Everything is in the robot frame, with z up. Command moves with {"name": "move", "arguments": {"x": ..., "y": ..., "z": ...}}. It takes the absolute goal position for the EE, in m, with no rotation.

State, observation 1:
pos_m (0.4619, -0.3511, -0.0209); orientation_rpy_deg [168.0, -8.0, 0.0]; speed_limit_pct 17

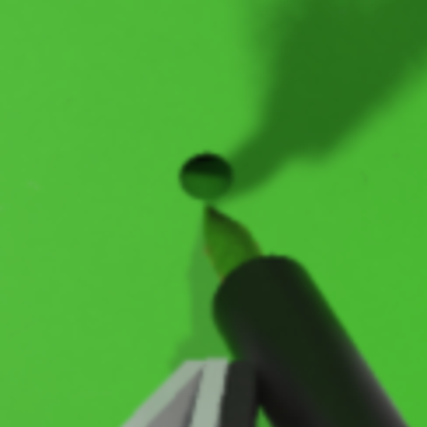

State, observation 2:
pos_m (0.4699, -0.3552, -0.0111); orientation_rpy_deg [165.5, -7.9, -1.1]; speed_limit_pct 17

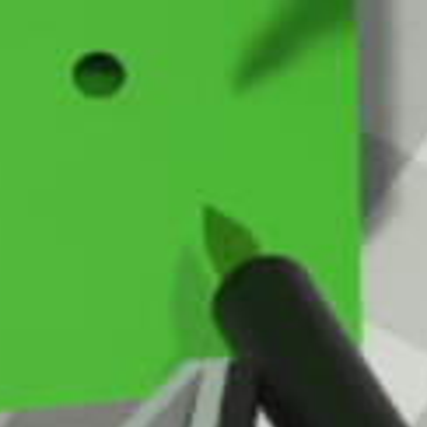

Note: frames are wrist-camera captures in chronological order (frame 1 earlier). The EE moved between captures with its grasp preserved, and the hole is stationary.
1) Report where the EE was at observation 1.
(0.4619, -0.3511, -0.0209)

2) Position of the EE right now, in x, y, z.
(0.4699, -0.3552, -0.0111)
